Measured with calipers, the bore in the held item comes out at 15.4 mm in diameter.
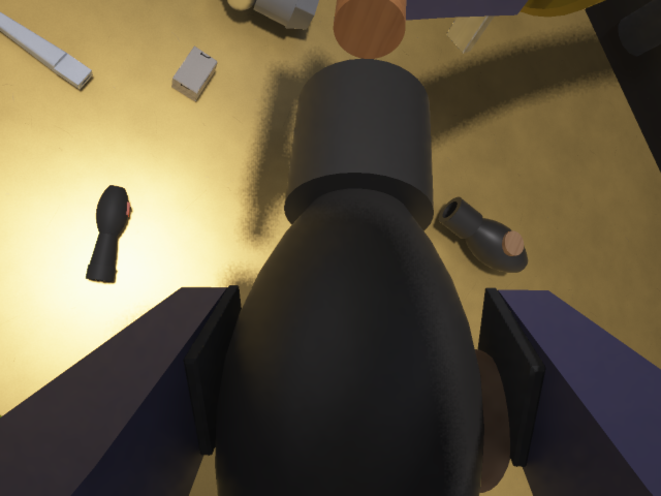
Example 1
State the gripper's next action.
It's lined up and straight, so guide it straight on.

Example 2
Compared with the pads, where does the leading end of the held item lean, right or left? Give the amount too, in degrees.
right, 2°

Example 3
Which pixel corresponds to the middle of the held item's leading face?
(362, 111)

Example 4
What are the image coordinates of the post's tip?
(369, 29)

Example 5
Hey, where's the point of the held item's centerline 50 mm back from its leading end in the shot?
(349, 391)

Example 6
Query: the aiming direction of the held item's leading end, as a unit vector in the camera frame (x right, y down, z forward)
[0.07, -0.90, 0.43]

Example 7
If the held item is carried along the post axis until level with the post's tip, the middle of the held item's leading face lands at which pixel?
(369, 29)

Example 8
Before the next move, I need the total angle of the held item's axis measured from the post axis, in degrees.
2°
